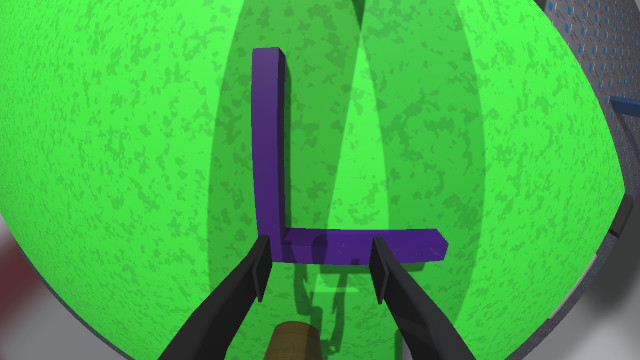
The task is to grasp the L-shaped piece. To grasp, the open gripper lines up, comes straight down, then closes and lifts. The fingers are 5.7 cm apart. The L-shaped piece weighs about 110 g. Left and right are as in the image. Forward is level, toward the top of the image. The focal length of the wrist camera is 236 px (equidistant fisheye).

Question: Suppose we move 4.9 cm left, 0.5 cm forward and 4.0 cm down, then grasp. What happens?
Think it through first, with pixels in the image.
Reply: Open fingertips: [219, 210] and [293, 213]
Their height above the table: 1.9 cm
Way in: clear.
The fingers overlap it by 0.7 cm from their tips.
Width at the pads: 1.6 cm
Once gripped, the pads press on it head-on.
Weight: about 110 g
Center of mass: [318, 204], 3.5 cm horizontally from the middle of where it's gripped
The pads can hold that.
Answer: It's held firmly, and lifts cleanly.
